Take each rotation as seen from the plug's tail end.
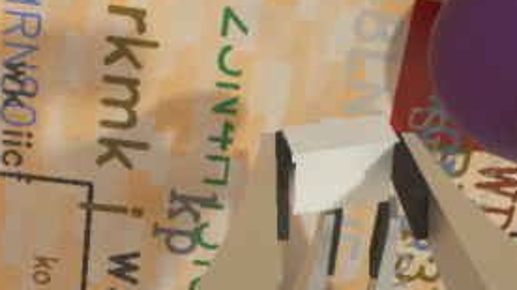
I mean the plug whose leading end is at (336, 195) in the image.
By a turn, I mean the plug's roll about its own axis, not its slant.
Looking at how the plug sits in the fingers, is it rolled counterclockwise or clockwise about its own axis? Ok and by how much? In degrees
counterclockwise, 12°
